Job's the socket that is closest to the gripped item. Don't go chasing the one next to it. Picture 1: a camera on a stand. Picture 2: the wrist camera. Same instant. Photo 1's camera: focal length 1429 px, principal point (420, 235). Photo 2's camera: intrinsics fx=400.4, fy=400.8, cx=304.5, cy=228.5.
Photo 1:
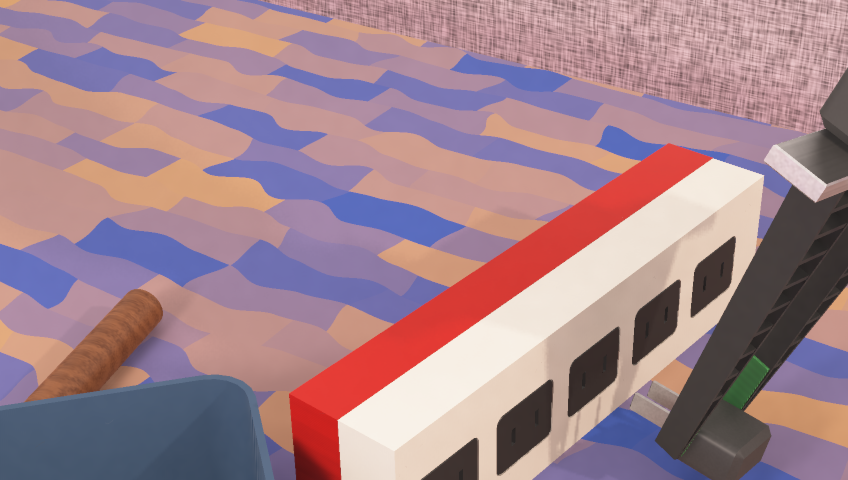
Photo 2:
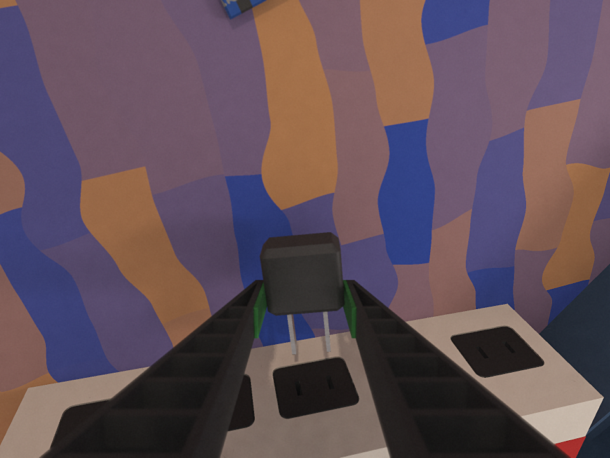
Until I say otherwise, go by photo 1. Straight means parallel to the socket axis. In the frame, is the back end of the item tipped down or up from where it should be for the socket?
down
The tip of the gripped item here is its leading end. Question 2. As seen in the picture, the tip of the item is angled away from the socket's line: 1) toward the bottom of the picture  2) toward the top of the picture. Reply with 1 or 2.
2
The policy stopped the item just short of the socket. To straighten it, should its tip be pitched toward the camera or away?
Its tip should be pitched away from the camera.
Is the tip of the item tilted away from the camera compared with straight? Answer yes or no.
no
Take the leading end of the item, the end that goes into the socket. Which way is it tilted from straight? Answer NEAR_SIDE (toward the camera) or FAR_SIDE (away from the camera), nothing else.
NEAR_SIDE
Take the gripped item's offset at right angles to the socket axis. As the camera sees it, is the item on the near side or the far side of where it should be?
the far side
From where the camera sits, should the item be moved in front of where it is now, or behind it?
in front
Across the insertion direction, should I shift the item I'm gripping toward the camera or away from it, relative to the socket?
I should shift it toward the camera.
